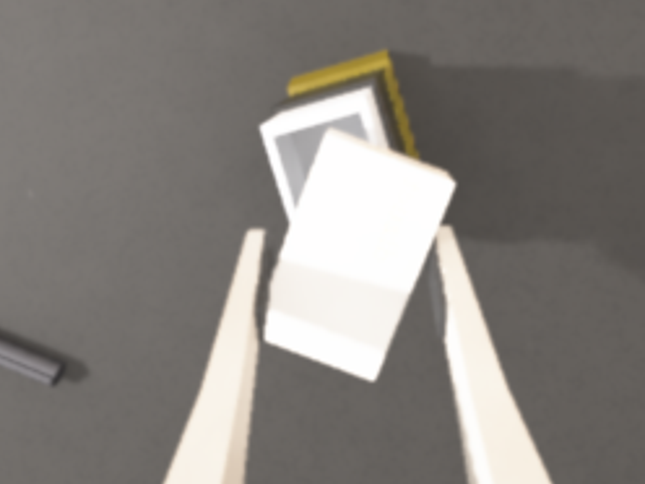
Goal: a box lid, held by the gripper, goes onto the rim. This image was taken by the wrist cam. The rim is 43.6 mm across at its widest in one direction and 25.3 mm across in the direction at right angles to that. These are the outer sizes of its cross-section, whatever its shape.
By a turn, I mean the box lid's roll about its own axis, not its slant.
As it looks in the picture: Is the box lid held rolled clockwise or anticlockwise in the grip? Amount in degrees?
Clockwise, 22 degrees

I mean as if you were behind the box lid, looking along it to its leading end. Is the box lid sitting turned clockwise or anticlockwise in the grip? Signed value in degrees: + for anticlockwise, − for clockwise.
-22

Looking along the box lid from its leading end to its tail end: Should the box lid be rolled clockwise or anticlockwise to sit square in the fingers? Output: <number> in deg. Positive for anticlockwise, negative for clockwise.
-22

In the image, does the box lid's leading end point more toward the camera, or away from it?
Away
